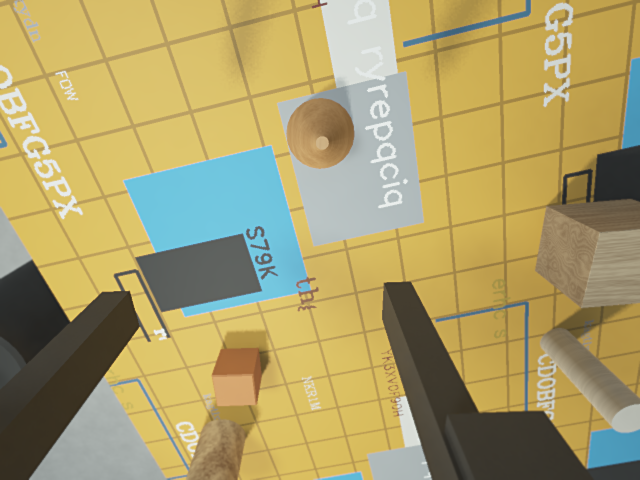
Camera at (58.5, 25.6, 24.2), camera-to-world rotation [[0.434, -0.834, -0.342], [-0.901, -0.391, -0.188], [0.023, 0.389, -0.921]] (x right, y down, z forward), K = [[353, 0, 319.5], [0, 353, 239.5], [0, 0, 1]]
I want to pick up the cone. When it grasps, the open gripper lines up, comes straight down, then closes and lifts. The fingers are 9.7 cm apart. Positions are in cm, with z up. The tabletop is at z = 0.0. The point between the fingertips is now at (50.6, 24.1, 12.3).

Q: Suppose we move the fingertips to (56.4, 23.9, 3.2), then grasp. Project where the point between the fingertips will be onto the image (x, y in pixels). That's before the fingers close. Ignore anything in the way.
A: (322, 139)

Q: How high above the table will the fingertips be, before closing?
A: 3.2 cm

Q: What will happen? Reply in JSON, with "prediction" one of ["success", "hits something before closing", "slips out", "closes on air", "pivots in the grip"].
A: {"prediction": "success"}
